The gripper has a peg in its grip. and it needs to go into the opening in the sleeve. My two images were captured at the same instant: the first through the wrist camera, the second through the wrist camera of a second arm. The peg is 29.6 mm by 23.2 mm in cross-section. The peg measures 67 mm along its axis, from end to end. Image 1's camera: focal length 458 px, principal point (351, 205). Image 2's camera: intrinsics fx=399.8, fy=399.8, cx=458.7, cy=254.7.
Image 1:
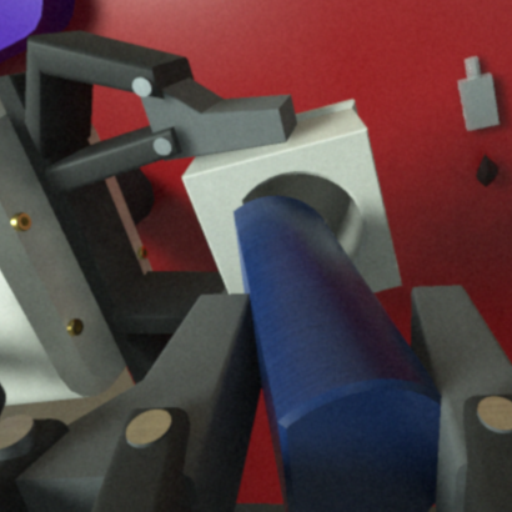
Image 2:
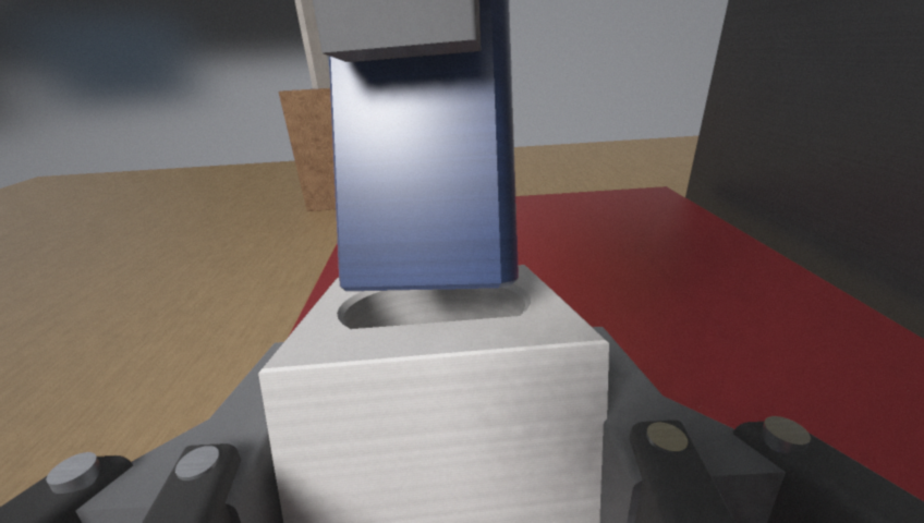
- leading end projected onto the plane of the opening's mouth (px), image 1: (273, 241)
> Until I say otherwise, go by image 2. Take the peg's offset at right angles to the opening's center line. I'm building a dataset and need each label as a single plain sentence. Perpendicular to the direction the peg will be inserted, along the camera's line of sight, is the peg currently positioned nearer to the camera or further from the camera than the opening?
It is positioned nearer to the camera.
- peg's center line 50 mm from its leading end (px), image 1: (322, 388)
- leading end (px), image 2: (430, 284)
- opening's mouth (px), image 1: (300, 236)
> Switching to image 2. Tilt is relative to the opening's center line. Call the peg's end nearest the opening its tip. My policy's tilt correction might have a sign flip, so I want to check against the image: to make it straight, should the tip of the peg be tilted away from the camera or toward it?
The tip should be tilted away from the camera.
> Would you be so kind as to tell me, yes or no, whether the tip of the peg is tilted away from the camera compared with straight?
No
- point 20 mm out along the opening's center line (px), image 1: (303, 274)
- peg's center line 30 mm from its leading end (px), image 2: (423, 105)
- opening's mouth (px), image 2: (434, 300)
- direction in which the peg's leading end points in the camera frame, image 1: [-0.30, -0.34, 0.89]
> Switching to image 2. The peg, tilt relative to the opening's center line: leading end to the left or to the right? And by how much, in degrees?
left, 2°
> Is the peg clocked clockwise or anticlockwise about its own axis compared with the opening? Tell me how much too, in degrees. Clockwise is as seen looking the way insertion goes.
clockwise, 11°
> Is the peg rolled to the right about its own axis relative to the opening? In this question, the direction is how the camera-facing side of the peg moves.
no
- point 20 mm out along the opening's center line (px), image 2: (427, 193)
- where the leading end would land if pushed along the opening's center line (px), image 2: (432, 313)
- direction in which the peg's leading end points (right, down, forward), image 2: [0.04, 1.00, 0.03]
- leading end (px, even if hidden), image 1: (273, 250)
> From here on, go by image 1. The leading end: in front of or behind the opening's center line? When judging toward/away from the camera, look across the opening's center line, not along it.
behind
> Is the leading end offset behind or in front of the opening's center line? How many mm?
behind, 1.5 mm
